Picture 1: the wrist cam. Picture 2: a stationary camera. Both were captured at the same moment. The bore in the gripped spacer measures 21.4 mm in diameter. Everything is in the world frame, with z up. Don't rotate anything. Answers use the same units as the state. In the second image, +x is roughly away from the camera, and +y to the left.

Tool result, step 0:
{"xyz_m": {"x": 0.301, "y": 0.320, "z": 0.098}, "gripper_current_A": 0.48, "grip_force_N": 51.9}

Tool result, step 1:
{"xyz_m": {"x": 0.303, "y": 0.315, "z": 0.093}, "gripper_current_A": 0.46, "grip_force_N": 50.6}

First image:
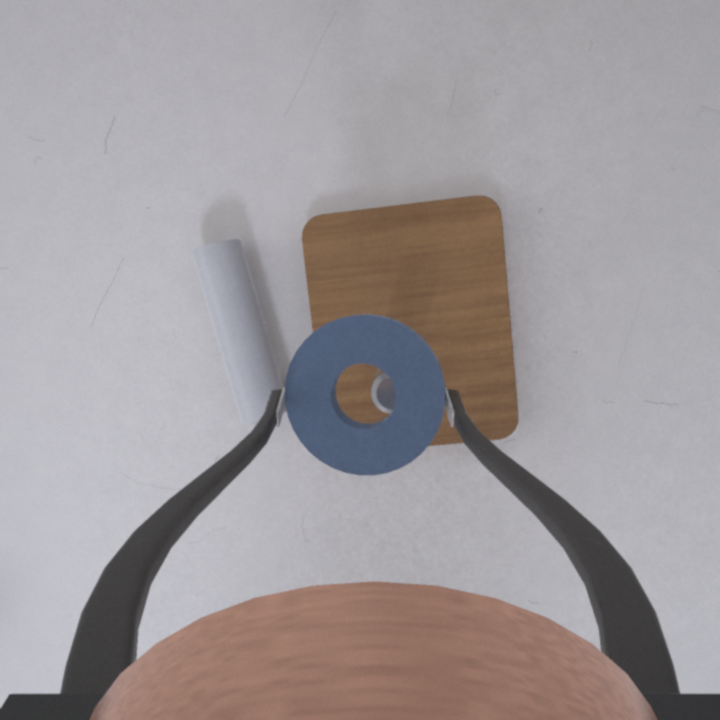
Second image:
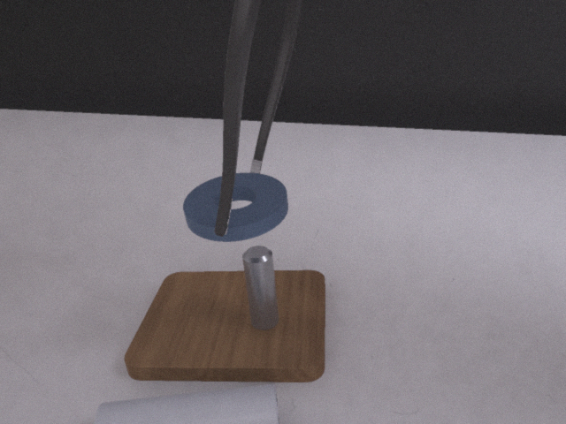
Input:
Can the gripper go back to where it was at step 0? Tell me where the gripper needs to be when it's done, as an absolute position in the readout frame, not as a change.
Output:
{"x": 0.301, "y": 0.320, "z": 0.098}
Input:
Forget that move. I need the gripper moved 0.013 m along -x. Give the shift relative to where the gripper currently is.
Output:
{"x": -0.013, "y": 0.000, "z": 0.000}
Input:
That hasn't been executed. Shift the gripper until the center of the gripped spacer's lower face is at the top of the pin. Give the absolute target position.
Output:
{"x": 0.310, "y": 0.308, "z": 0.064}
